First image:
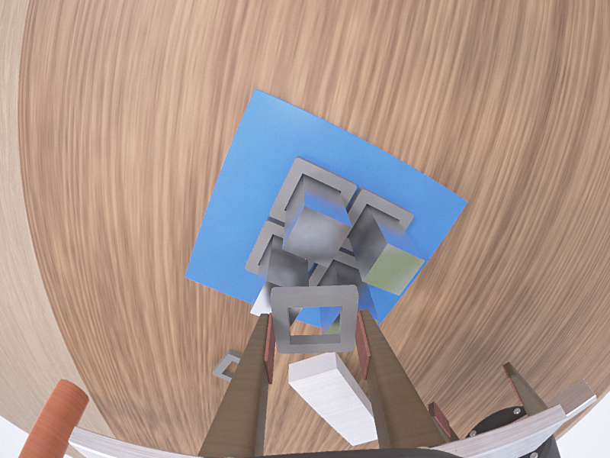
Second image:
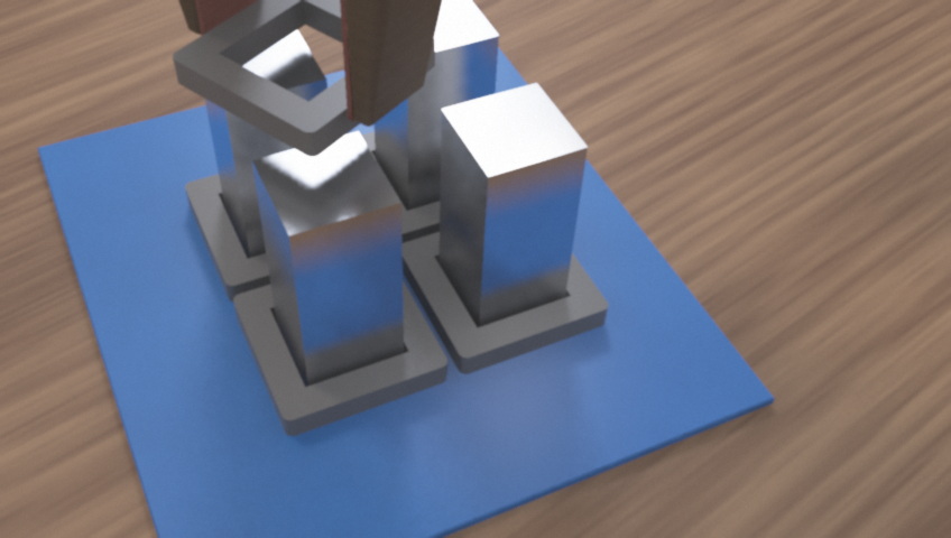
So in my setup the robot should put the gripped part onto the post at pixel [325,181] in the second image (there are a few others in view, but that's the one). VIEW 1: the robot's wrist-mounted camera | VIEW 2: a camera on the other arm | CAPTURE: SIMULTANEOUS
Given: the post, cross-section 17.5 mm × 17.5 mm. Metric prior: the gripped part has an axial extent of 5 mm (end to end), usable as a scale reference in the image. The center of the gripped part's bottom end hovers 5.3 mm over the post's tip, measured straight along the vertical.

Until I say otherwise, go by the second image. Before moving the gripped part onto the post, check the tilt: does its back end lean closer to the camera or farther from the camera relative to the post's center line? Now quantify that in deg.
0°
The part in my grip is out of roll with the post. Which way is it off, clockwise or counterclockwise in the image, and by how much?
Counterclockwise, by 28°.
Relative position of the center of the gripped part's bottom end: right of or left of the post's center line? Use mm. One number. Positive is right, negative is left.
-1.1
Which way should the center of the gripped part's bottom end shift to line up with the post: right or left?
Right
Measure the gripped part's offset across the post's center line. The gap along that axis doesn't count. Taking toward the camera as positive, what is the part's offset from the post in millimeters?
-19.6 mm
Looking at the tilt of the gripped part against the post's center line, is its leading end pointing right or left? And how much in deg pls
Right, 1°
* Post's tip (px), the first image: [350, 329]
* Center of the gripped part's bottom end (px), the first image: [314, 317]
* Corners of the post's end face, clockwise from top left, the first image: [342, 308], [379, 321], [357, 347], [321, 337]
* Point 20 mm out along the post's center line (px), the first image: [357, 366]
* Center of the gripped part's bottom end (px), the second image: [308, 73]
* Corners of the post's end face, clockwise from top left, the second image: [251, 160], [358, 131], [401, 202], [289, 235]
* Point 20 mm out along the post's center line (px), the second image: [316, 75]
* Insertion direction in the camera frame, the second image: [-0.04, 0.67, 0.74]
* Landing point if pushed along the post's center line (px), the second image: [310, 99]
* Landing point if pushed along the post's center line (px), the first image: [314, 308]
